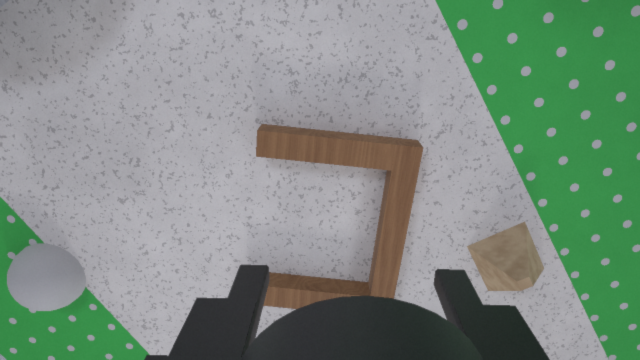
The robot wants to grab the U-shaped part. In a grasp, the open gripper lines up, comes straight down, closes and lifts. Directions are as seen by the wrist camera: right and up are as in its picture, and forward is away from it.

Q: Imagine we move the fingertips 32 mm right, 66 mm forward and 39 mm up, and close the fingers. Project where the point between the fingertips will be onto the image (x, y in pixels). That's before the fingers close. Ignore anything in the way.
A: (396, 184)

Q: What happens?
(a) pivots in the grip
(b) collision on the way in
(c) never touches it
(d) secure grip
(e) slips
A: d
